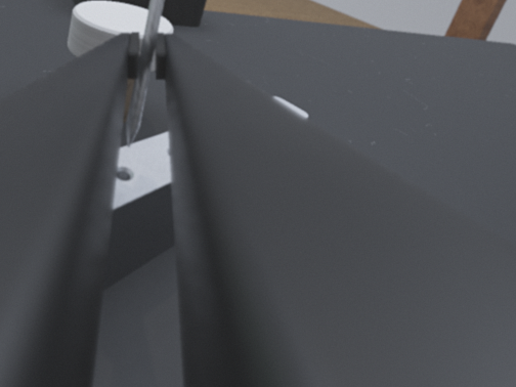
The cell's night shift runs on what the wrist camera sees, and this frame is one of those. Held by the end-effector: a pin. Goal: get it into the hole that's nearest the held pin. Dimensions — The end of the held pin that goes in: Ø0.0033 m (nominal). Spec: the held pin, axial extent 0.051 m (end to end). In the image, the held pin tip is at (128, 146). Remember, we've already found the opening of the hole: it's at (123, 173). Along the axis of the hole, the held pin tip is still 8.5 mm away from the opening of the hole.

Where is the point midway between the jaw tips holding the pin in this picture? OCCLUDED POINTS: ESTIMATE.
(147, 43)

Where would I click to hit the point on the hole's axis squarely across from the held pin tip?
(130, 144)

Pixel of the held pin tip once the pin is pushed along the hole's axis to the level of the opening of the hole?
(121, 176)

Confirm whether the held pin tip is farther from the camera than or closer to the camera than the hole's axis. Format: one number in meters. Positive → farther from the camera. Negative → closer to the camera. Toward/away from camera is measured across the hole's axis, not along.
-0.001

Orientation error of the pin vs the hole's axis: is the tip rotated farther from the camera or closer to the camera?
closer

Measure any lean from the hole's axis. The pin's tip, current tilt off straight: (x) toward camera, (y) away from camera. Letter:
x
